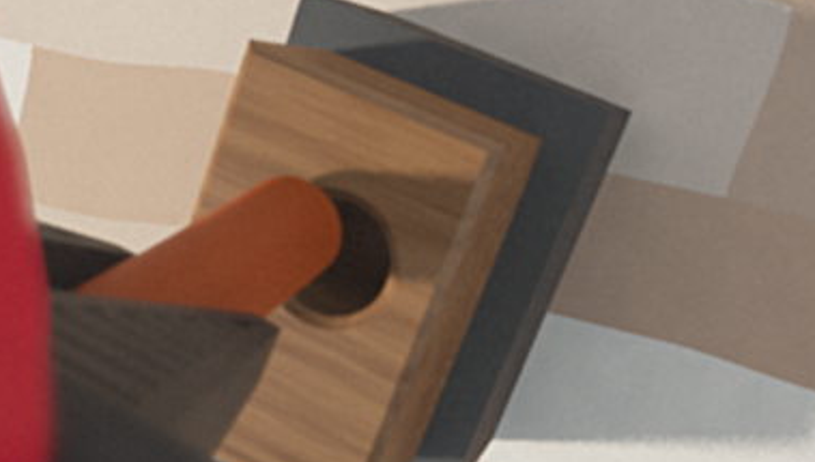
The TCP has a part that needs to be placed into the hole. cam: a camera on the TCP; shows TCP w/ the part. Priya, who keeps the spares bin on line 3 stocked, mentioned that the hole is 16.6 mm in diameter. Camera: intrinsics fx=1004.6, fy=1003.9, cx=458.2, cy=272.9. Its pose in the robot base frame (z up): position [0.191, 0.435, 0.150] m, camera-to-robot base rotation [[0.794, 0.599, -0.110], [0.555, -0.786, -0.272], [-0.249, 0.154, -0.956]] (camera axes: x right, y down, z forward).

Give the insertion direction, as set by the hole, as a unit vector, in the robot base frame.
[0.00, 0.00, -1.00]
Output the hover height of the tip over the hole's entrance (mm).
3 mm
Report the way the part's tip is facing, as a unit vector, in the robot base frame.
[-0.07, 0.21, -0.98]
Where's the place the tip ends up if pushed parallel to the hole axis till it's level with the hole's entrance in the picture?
(301, 224)
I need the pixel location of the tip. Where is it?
(293, 226)
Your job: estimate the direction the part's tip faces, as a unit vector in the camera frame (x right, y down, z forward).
[0.31, -0.36, 0.88]
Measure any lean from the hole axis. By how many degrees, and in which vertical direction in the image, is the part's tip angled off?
10.3° up
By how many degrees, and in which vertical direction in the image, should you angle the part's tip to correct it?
10.3° down
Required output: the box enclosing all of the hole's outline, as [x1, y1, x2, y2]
[273, 199, 387, 319]
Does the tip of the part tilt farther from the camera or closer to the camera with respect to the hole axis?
Closer
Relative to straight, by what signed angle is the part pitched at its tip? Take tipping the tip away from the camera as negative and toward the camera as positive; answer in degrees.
+7.6°
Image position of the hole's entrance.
(329, 259)
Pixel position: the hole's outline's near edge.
(384, 242)
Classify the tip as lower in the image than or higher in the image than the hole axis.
Higher
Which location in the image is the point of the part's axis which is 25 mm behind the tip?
(191, 296)
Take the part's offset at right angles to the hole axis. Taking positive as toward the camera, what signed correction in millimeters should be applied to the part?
+2 mm
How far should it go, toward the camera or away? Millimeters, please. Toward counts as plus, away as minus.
+2 mm
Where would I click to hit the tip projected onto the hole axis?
(321, 262)
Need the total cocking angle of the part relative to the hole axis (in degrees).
12.7°
